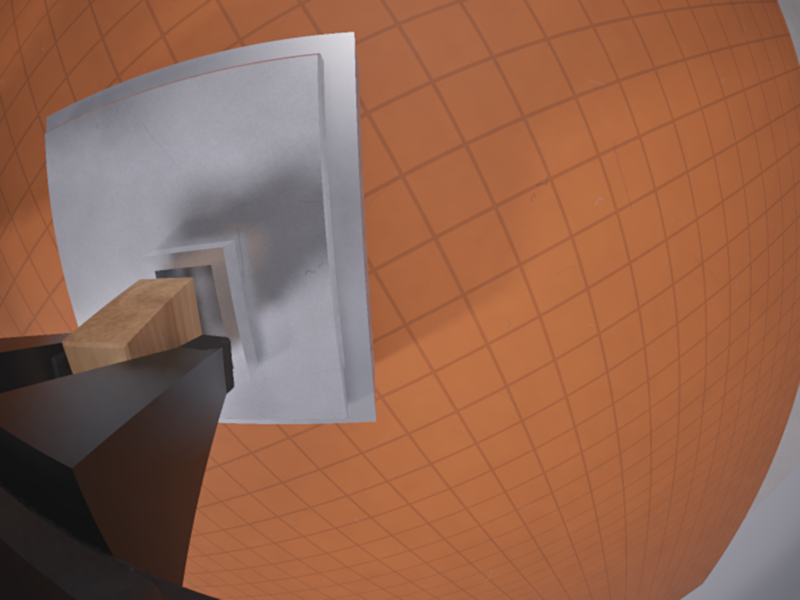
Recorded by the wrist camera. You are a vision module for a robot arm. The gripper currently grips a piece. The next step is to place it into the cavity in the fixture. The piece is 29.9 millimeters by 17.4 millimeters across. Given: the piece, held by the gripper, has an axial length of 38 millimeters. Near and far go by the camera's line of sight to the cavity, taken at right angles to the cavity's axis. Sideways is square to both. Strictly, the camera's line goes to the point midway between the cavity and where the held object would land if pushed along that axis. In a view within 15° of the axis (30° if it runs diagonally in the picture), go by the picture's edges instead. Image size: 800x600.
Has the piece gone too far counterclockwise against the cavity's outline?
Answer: No
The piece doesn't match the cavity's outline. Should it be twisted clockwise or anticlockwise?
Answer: anticlockwise
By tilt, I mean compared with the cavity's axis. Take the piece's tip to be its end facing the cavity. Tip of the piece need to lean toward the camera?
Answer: Yes
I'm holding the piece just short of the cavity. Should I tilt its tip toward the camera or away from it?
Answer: Toward the camera.
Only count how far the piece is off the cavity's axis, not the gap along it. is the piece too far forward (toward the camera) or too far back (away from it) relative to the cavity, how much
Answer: too far back, 4 mm
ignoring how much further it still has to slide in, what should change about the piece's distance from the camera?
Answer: make it closer
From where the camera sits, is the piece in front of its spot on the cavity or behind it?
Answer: behind
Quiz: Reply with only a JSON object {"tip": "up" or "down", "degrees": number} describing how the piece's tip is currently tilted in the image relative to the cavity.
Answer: {"tip": "up", "degrees": 4.5}
